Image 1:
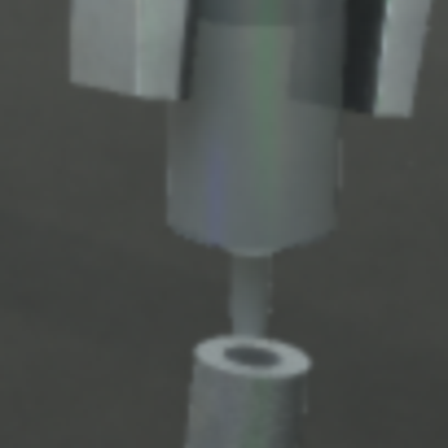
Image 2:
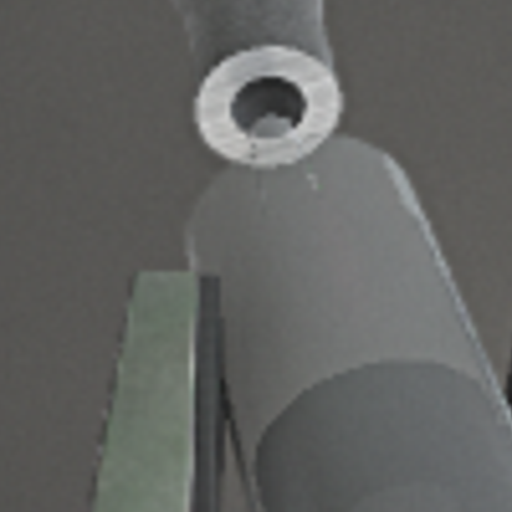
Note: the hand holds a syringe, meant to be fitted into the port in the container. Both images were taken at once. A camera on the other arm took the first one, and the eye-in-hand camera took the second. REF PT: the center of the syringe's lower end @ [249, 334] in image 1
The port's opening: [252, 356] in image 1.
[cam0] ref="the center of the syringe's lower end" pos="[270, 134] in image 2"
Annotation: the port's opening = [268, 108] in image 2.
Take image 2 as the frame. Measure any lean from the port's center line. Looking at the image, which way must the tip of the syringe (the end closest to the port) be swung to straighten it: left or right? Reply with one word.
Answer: right
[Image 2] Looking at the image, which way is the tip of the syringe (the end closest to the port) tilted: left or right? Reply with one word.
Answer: left
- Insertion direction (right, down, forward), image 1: [-0.09, 0.96, 0.27]
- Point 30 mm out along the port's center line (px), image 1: [285, 75]
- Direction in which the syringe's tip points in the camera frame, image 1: [-0.01, 0.95, 0.31]
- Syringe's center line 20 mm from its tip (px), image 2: [324, 295]
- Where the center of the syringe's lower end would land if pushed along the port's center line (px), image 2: [268, 120]
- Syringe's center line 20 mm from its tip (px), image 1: [254, 150]
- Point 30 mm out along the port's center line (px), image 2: [310, 365]
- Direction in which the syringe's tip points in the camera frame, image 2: [-0.21, -0.46, 0.86]
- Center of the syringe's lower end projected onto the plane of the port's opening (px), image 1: [247, 352]
